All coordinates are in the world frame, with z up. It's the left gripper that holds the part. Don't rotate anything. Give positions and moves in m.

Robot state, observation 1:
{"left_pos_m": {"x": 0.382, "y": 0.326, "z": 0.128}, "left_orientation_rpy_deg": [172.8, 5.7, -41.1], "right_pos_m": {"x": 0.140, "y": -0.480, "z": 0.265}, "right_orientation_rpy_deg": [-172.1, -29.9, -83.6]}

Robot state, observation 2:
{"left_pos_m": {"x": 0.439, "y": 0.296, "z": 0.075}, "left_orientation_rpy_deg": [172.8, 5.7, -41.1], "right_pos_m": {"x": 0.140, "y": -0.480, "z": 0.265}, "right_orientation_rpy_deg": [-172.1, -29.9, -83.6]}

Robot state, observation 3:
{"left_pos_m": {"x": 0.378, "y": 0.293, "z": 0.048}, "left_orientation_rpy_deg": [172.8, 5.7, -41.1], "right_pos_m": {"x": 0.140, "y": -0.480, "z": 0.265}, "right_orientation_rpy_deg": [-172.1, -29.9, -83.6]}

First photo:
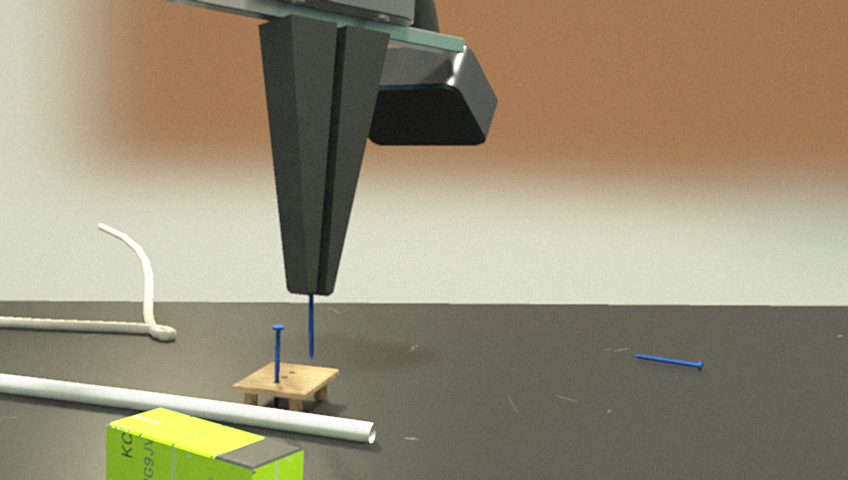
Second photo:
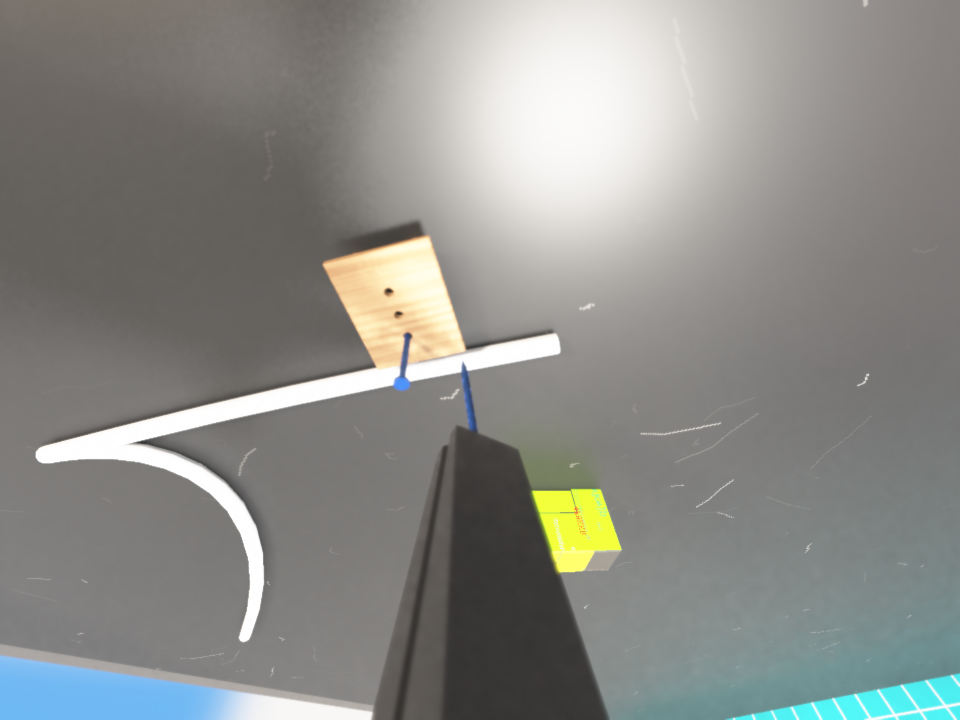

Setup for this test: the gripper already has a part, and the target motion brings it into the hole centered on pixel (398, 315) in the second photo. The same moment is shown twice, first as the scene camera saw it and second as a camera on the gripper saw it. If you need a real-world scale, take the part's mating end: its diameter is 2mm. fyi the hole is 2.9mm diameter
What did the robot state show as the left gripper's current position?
{"x": 0.378, "y": 0.293, "z": 0.048}

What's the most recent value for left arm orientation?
[172.8, 5.7, -41.1]

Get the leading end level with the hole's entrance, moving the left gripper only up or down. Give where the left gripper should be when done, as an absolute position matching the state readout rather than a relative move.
{"x": 0.378, "y": 0.293, "z": 0.037}
